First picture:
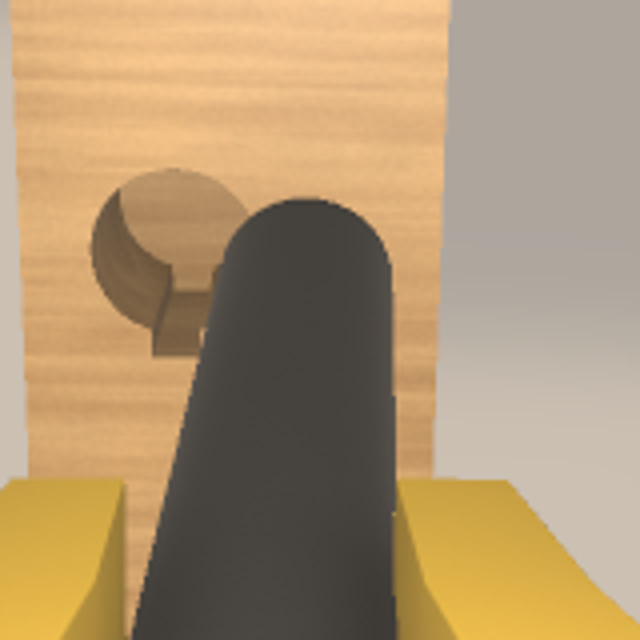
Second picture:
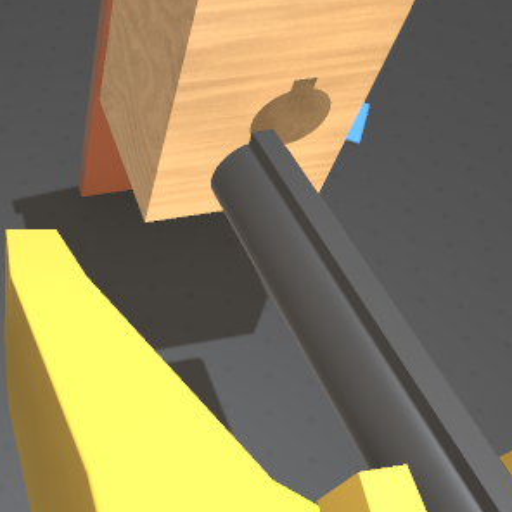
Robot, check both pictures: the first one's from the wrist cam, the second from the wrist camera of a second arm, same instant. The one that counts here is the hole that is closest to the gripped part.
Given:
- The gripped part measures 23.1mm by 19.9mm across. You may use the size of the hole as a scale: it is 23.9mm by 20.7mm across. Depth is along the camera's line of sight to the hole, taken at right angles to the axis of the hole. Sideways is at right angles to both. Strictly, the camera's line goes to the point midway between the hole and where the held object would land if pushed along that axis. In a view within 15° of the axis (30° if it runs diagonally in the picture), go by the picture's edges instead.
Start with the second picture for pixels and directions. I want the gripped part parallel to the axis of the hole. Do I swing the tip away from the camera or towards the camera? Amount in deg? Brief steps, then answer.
Tip at (249, 170)
50 mm back along its center line: (354, 340)
If it were straight, that would be at (339, 354)
The difference has a component of 6.7 px towards the camera
At about 1.88 px/mm, that's 6.7 / 1.88 = 3.6 mm
Its tail end leans asin(3.6 / 50) = 4° that way, so its tip points away from the camera
So: towards, 4°

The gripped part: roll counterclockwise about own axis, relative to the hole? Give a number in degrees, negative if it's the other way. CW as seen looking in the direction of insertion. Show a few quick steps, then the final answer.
Across its tip, its midline runs from (213, 176) to (285, 163)
Matched to the hole, that would run from (213, 176) to (285, 163)
So it's rolled about 0°
So: 0

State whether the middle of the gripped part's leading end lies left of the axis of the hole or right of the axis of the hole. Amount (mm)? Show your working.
Tip at (249, 170), hole at (290, 118)
Gap along the axis ≈ 14.2 mm
Pushed straight in, it lands at (228, 127)
Its miss has a component of 58.9 px left
Scale that way ≈ 4.21 px/mm
Offset = 58.9 / 4.21 = 14.0 mm
So: left, 14.0 mm

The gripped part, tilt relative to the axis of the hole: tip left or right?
left
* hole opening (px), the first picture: (174, 252)
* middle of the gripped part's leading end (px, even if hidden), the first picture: (306, 279)
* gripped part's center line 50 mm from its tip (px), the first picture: (286, 463)
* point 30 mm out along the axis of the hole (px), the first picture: (154, 313)
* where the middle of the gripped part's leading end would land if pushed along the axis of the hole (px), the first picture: (306, 252)

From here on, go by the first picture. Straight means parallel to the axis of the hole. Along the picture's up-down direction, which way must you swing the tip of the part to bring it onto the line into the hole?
Downward

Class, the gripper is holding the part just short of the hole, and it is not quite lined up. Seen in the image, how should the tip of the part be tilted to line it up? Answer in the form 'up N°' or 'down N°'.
down 6°
